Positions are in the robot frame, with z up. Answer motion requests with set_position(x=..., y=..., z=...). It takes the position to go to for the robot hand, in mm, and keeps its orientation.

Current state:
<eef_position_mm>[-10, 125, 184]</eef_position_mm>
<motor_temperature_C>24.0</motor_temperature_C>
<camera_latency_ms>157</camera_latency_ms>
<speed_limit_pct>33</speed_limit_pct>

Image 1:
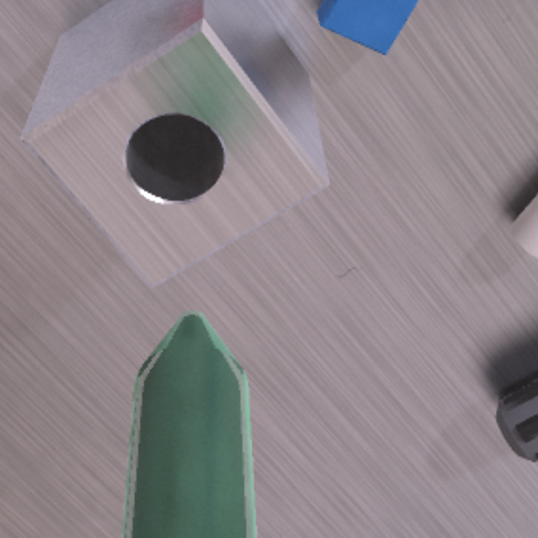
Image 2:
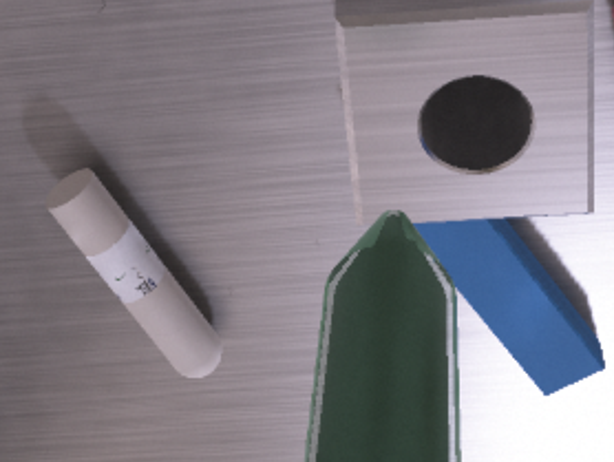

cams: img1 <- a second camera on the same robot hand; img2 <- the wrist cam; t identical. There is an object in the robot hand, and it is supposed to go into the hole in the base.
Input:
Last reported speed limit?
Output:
33%
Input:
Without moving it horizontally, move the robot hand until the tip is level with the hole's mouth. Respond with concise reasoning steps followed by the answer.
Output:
Now at [-10, 125, 184]
Move by [0, 0, -32]
x: -10 + 0 = -10
y: 125 + 0 = 125
z: 184 - 32 = 152
Final answer: set_position(x=-10, y=125, z=152)
